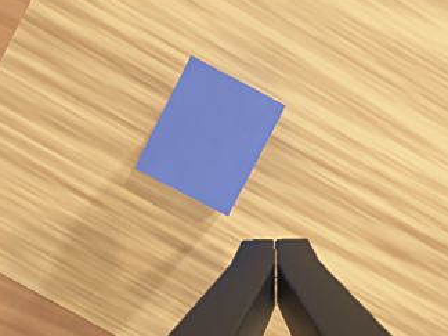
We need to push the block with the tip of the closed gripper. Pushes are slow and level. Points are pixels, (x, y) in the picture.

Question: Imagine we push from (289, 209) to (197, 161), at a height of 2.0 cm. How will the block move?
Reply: It slides, and turns clockwise by about 50° (seen from above).
